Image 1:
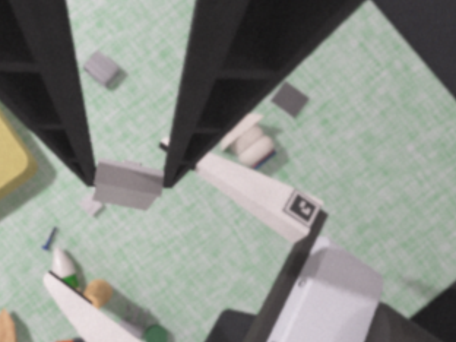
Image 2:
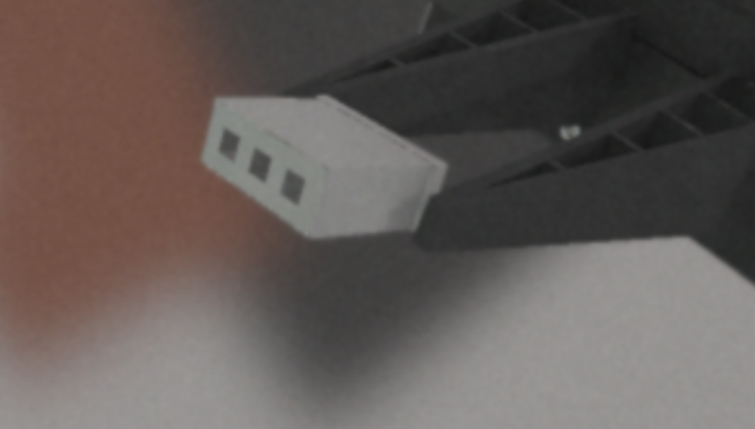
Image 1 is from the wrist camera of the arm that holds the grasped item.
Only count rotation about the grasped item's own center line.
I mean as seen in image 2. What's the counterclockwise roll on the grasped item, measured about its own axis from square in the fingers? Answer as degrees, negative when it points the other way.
7
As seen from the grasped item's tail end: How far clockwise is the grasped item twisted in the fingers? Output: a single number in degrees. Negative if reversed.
7
